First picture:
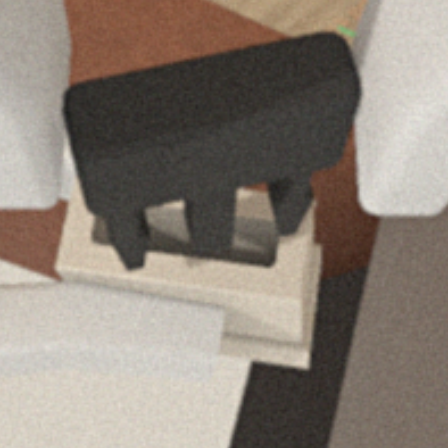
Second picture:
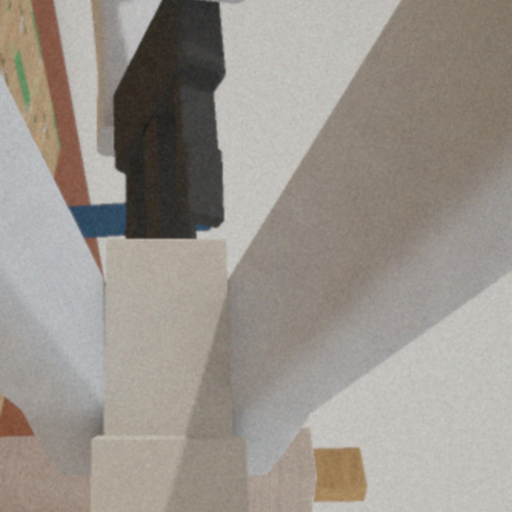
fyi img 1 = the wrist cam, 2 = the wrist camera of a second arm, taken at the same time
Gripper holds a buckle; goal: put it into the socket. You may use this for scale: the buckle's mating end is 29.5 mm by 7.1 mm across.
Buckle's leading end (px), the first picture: (207,231)
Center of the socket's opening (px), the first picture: (184,232)
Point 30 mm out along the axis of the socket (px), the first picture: (164,165)
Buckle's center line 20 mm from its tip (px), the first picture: (209,183)
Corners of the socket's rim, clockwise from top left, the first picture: (98,197), (282,221), (275,269), (88,243)
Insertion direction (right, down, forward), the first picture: [0.10, 0.42, 0.90]
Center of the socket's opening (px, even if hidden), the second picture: (162,294)
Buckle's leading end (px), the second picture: (172,255)
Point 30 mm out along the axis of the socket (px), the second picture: (160,141)
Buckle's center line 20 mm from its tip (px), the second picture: (167,163)
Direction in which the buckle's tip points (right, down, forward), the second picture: [0.03, 0.94, -0.34]
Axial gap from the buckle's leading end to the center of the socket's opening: 10 mm
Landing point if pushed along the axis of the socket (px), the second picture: (173,305)
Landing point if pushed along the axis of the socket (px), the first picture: (211,249)
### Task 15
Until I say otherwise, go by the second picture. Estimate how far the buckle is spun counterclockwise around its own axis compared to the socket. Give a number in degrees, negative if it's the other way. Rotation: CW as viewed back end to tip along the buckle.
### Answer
+22.7
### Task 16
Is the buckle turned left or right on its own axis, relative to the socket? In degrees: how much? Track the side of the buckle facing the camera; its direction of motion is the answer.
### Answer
22.7° right
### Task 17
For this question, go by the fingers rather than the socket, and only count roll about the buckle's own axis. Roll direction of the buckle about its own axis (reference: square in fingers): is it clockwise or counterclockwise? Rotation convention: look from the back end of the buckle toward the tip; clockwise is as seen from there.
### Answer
Counterclockwise
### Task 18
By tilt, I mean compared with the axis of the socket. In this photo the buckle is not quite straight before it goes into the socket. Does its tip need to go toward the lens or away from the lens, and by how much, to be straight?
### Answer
Away from the lens, 4.6°
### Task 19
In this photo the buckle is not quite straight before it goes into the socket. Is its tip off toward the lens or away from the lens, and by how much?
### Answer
Toward the lens, 4.6°
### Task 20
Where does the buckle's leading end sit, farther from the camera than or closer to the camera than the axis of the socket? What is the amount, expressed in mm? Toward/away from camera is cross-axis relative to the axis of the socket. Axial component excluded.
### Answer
5 mm farther
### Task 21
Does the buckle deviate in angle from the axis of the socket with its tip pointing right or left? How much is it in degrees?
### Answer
1.9° right
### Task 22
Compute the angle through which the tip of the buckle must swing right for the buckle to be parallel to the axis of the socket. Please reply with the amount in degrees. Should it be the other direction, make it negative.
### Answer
-1.9
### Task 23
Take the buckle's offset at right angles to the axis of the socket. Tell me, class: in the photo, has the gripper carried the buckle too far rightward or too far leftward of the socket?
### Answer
It has carried it too far rightward.
